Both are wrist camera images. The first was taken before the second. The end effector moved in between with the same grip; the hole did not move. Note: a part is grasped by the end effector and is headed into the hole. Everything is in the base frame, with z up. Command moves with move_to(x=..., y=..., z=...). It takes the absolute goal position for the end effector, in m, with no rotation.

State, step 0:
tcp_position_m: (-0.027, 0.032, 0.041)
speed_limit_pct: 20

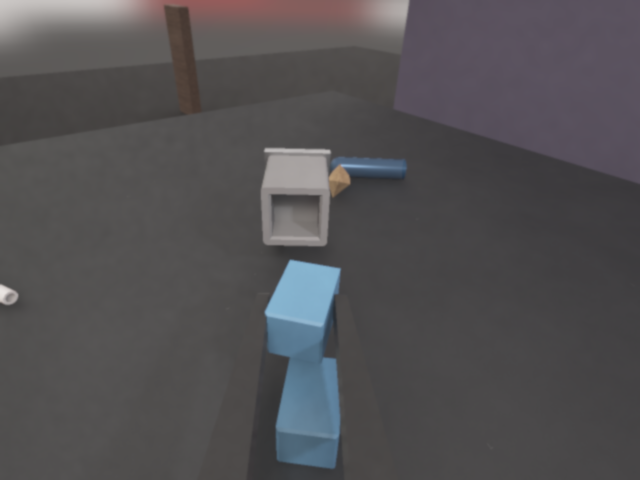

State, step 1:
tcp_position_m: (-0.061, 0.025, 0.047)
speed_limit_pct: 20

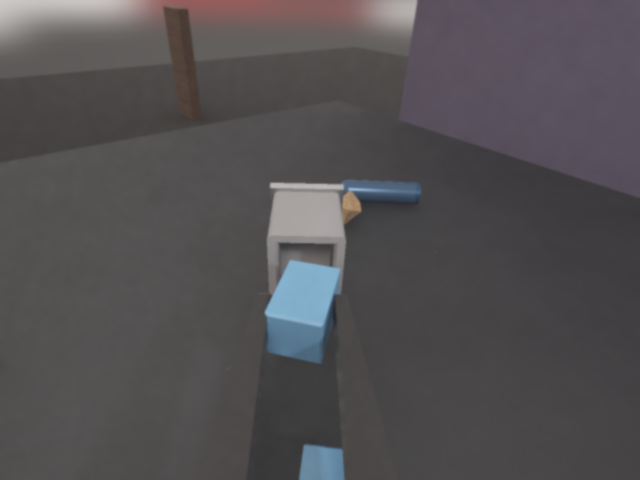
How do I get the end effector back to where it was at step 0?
move_to(x=-0.027, y=0.032, z=0.041)
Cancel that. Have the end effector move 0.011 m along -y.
move_to(x=-0.061, y=0.014, z=0.047)
